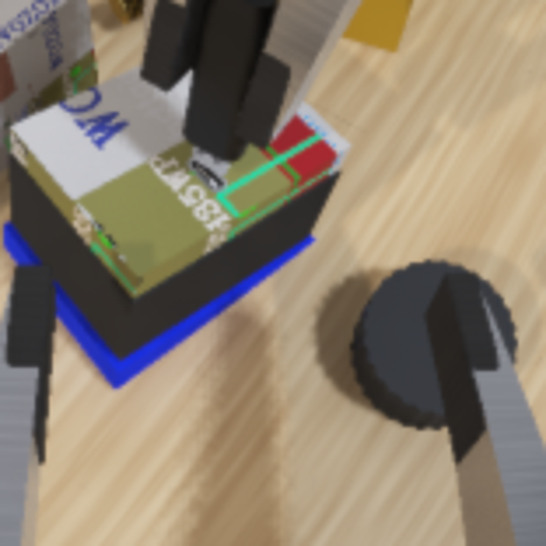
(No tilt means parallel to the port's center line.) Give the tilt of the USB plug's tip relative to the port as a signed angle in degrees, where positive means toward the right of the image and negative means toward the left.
+2°
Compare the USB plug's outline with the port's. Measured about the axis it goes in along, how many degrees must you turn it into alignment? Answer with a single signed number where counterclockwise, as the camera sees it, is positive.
-17 degrees
